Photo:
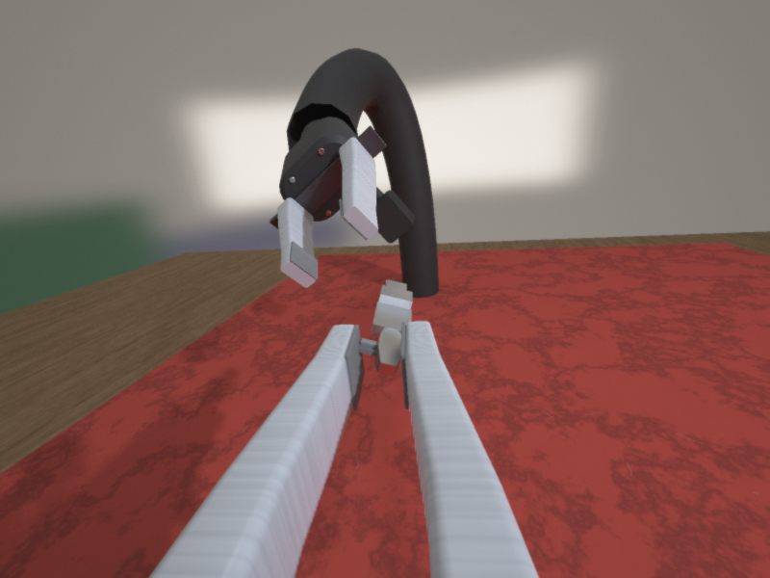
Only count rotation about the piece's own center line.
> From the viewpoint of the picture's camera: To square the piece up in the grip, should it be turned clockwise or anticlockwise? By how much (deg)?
anticlockwise, 18 degrees
